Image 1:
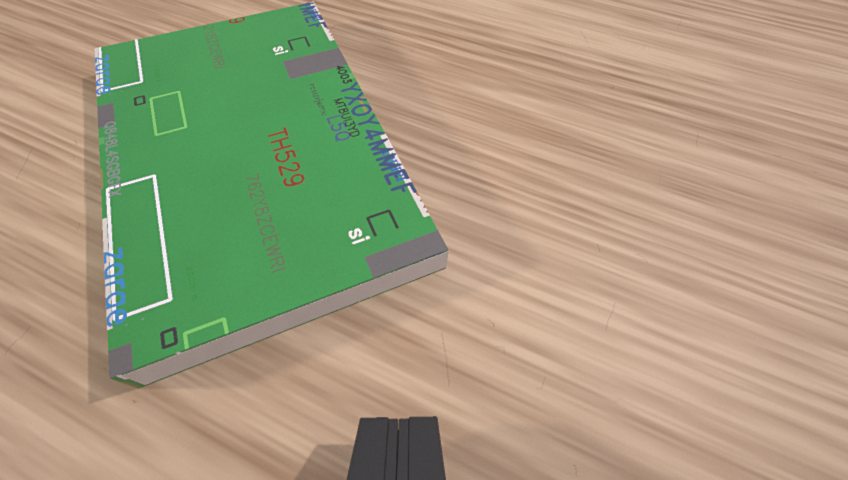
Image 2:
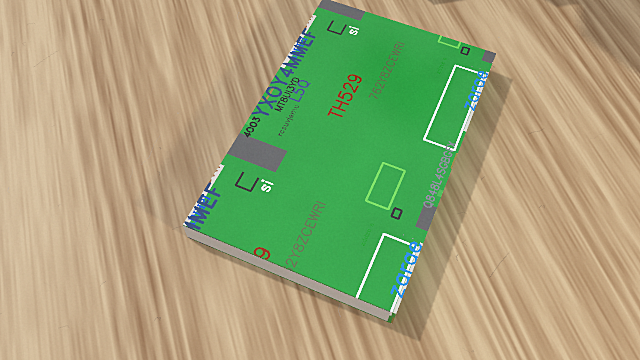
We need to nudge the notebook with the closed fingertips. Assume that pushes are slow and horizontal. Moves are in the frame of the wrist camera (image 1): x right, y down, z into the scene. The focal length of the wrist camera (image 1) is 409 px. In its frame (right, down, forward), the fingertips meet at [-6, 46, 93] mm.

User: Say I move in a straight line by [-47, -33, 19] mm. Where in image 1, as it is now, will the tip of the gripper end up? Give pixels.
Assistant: [233, 286]

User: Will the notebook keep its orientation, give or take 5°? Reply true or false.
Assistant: false
